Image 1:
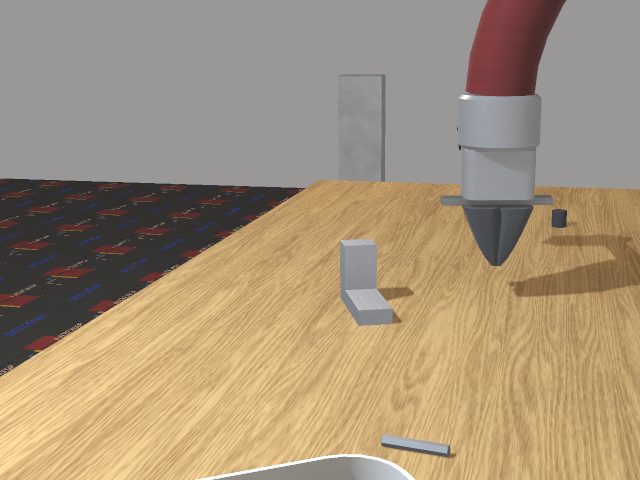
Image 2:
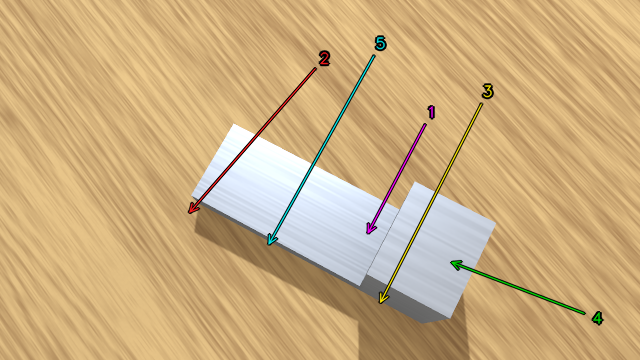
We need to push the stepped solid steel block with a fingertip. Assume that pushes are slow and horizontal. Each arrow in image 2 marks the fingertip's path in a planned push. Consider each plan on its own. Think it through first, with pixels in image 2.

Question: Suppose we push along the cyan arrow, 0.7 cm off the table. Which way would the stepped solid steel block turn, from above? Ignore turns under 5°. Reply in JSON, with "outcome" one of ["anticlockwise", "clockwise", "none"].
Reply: Center of mass: (366, 237)
Path: (373, 55) to (269, 243)
Looking along the push, its line passes 2.5 cm right of the center of mass.
Pushing on the right turns it counterclockwise.
Answer: {"outcome": "anticlockwise"}

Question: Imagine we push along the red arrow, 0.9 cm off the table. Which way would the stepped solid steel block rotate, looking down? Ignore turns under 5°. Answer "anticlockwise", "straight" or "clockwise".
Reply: Center of mass: (366, 237)
Path: (315, 68) to (190, 211)
Looking along the push, its line passes 4.7 cm right of the center of mass.
Pushing on the right turns it counterclockwise.
Answer: anticlockwise
